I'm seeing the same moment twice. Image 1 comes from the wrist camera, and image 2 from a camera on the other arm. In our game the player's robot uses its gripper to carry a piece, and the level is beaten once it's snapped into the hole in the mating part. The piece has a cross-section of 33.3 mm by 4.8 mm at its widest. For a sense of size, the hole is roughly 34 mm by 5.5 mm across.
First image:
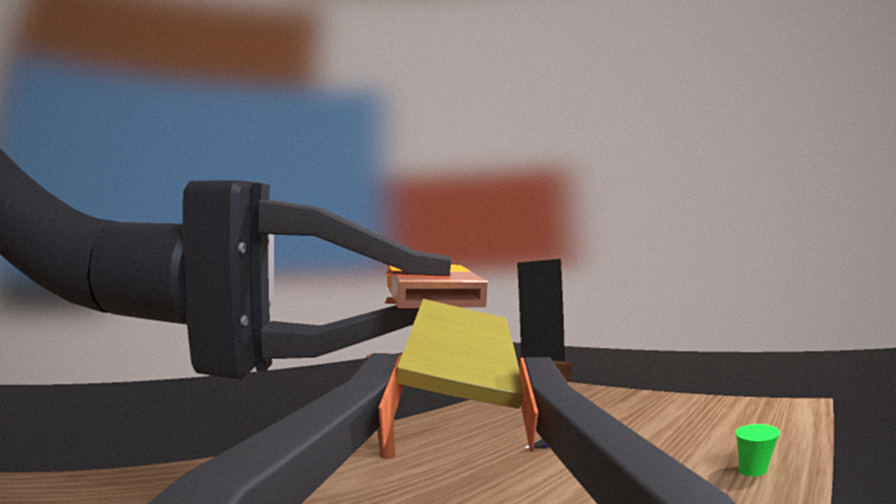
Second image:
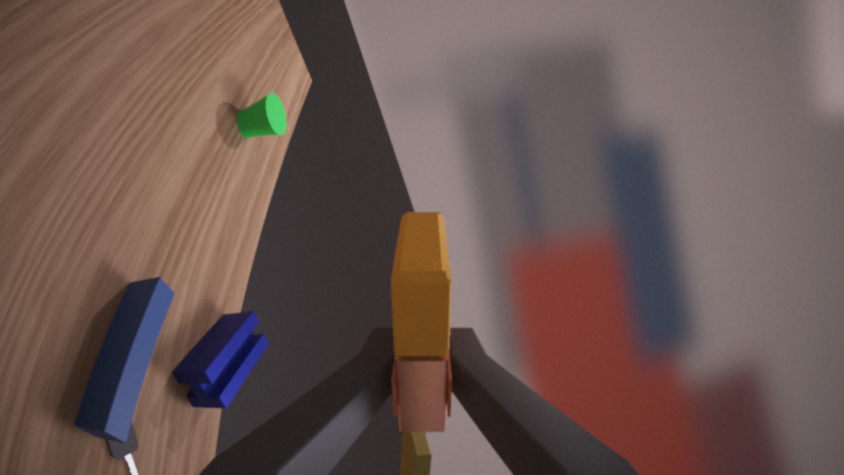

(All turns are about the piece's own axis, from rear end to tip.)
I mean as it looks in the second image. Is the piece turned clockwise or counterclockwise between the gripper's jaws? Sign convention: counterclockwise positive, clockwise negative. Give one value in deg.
12
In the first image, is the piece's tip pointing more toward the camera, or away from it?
Away
